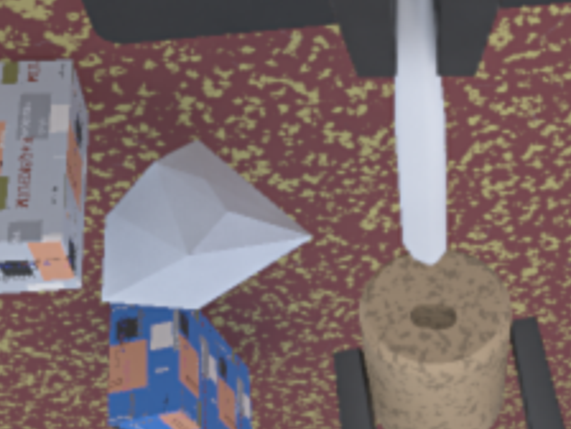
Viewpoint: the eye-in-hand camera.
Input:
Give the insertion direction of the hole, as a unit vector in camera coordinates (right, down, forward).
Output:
[0.03, 0.60, 0.80]

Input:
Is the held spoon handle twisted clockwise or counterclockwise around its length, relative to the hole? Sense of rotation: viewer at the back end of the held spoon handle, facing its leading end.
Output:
Clockwise

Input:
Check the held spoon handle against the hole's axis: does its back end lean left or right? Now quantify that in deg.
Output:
0°

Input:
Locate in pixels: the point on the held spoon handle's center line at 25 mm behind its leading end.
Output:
(421, 164)

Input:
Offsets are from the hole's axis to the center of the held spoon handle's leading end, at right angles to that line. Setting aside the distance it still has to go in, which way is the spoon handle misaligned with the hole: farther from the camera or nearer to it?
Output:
Nearer

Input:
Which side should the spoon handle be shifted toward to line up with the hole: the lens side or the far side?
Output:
the far side

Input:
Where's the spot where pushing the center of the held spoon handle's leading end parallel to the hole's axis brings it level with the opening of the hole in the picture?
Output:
(427, 327)

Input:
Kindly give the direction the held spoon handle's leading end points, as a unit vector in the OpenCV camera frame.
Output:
[0.04, 0.61, 0.79]

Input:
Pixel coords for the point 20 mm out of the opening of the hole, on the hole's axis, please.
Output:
(432, 259)

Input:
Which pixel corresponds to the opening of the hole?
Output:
(433, 316)

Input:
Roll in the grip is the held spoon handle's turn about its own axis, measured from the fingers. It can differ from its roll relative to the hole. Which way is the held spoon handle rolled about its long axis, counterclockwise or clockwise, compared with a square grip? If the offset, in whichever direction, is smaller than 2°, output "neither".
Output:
Clockwise

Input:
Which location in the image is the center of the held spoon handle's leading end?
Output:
(425, 256)

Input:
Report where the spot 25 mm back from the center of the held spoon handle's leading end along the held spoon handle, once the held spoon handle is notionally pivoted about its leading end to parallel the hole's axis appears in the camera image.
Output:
(422, 166)

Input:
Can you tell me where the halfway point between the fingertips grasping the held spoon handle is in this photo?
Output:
(416, 38)
